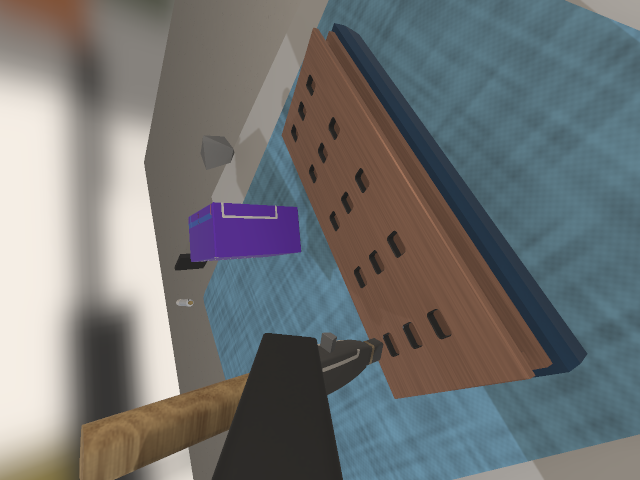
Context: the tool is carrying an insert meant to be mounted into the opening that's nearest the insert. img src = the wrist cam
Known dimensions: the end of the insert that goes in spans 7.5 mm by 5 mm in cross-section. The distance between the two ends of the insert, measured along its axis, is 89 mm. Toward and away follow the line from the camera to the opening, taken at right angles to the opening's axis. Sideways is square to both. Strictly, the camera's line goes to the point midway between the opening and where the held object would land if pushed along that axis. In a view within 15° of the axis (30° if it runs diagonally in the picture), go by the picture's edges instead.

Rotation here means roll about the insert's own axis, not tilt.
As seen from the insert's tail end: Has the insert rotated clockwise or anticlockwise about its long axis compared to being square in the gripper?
Anticlockwise
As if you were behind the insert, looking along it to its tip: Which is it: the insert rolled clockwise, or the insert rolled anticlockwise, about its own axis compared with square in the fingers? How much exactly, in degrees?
Anticlockwise, 20°
